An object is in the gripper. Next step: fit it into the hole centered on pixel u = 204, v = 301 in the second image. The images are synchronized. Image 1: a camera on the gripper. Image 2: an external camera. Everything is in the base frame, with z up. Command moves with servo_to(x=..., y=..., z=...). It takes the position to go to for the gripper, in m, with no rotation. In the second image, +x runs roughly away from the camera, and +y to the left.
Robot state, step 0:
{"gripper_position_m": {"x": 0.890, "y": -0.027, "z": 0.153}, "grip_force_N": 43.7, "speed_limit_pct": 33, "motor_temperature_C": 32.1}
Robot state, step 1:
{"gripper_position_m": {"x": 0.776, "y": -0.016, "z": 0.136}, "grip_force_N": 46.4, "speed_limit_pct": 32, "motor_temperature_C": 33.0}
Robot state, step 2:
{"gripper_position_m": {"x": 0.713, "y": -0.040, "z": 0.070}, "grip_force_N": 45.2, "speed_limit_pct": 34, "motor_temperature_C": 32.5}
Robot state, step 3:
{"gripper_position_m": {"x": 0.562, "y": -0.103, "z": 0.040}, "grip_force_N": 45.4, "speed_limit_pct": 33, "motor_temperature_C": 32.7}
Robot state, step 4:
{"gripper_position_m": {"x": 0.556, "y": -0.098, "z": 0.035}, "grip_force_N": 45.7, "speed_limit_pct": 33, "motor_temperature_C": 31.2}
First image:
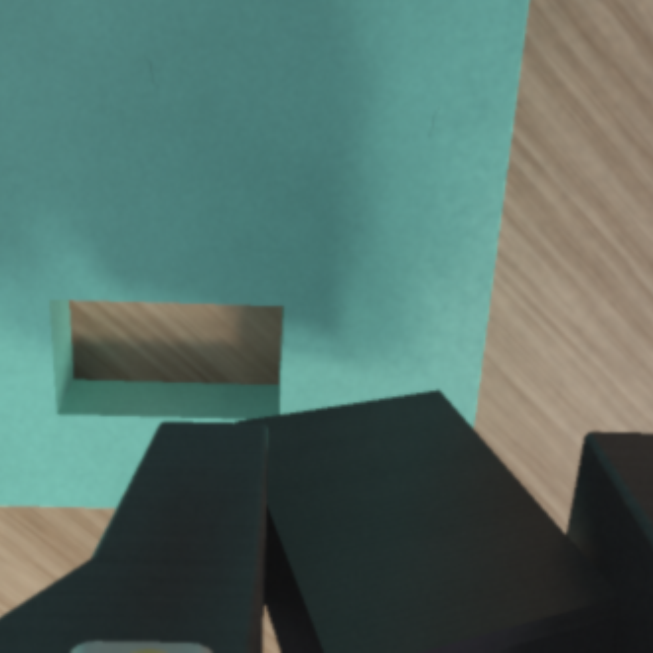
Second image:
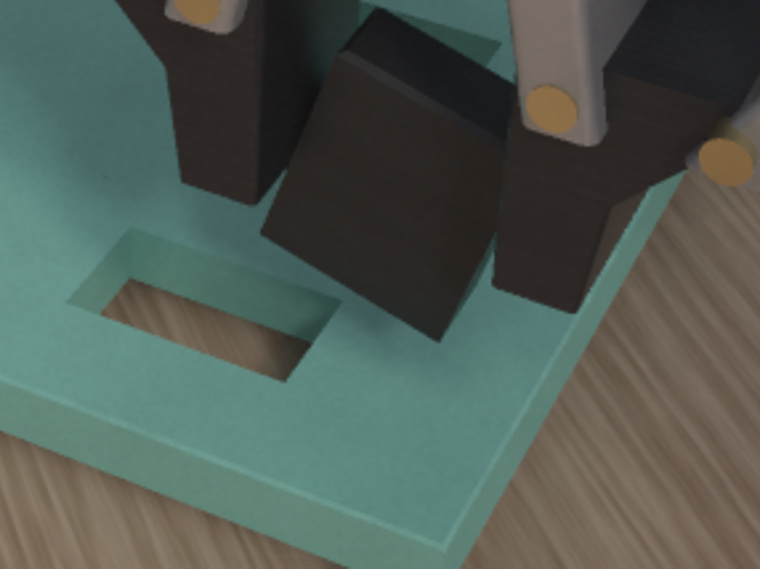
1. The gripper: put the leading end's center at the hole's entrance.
servo_to(x=0.564, y=-0.082, z=0.023)
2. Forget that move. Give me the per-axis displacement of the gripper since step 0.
{"x": -0.334, "y": -0.071, "z": -0.118}
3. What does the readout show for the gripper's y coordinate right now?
-0.098
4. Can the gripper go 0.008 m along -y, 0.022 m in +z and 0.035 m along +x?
servo_to(x=0.591, y=-0.106, z=0.057)
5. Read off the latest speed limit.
33%
